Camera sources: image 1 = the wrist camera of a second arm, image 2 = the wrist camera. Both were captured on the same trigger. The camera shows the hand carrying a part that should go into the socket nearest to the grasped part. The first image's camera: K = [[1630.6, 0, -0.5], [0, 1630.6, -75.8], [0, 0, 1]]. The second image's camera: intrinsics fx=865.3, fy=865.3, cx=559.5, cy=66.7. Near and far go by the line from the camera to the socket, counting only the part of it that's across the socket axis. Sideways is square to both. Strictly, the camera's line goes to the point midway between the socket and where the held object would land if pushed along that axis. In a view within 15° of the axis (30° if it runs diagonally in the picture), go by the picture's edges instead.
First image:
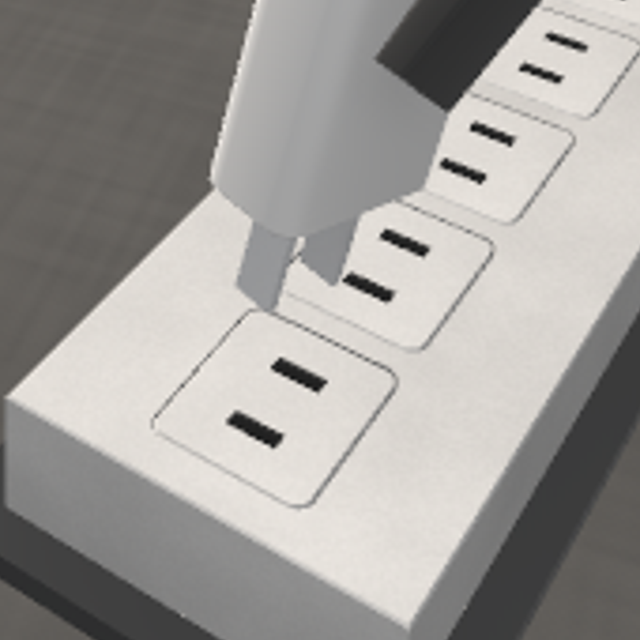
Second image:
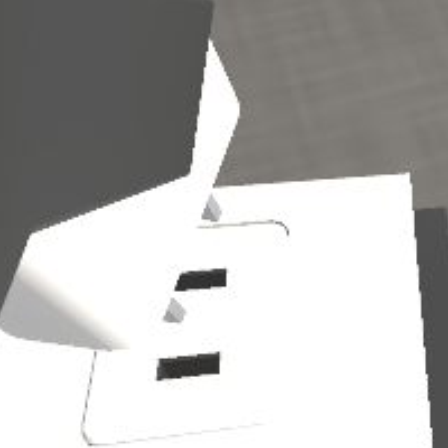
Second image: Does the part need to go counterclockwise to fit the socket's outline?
Yes
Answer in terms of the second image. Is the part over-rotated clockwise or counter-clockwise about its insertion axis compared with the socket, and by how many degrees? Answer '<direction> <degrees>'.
clockwise 16
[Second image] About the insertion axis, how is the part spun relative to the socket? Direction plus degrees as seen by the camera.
CW 16°
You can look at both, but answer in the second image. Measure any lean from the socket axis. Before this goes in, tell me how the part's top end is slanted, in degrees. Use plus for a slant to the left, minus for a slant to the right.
+7°
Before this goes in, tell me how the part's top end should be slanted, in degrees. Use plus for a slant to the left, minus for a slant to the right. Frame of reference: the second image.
-7°
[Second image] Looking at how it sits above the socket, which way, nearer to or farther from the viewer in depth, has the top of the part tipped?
Toward the viewer
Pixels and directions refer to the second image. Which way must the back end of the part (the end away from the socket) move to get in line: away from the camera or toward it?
Away from the camera
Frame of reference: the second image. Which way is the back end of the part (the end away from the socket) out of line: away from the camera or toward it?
Toward it
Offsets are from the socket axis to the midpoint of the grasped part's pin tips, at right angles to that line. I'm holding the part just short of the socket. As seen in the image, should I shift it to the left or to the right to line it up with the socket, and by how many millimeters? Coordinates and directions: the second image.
To the left, 0.8 mm
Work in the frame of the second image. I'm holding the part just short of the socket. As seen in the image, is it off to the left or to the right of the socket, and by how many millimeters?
To the right, 0.8 mm
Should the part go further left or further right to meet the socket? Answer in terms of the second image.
left
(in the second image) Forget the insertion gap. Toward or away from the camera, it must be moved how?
Away from the camera
